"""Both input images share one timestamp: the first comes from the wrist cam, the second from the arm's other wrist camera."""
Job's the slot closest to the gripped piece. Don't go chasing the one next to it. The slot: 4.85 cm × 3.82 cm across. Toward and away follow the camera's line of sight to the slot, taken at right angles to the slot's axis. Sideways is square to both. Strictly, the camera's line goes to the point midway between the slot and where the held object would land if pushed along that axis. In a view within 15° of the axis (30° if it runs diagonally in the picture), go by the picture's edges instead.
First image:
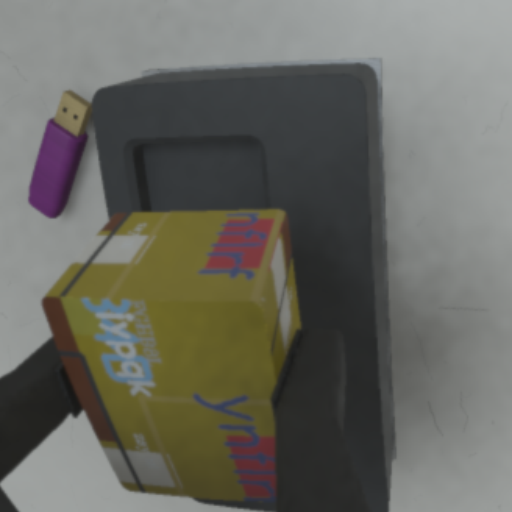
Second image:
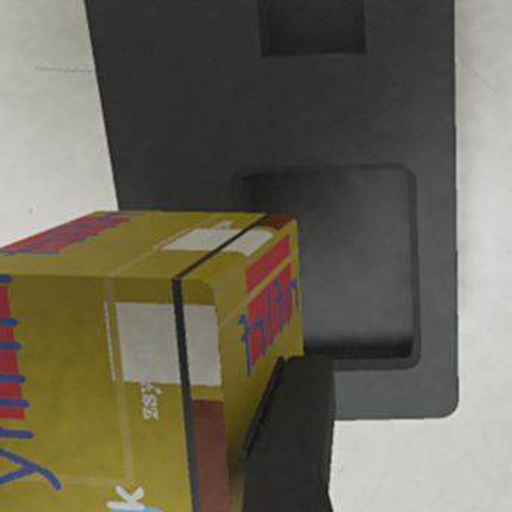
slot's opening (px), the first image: [200, 230]
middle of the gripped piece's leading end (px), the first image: [213, 312]
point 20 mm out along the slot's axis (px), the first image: [171, 261]
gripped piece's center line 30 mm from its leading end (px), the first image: [178, 412]
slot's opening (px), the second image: [329, 273]
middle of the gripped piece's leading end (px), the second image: [201, 342]
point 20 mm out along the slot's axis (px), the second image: [314, 314]
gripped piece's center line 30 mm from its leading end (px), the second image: [91, 448]
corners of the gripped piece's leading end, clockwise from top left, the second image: [88, 210], [296, 214], [308, 468], [116, 456]
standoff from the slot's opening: 0.0366 m
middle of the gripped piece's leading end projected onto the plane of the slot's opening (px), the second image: [256, 259]
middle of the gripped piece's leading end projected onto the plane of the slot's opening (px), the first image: [259, 244]

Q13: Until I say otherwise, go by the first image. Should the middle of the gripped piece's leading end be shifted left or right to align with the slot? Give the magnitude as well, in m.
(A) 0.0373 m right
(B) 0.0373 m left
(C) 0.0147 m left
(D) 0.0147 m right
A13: C

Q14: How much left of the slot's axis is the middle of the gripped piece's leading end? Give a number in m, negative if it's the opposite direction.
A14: -0.0147

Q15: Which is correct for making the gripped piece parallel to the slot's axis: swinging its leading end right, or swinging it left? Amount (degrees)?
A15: right, 7.5 deg

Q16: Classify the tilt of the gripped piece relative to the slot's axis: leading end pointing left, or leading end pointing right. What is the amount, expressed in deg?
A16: left, 7.5 deg

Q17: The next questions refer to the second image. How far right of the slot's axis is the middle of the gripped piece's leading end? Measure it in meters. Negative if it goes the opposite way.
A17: -0.0164

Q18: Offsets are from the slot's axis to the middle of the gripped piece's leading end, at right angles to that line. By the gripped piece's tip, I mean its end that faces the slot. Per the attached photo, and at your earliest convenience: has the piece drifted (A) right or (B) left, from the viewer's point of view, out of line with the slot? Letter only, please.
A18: B
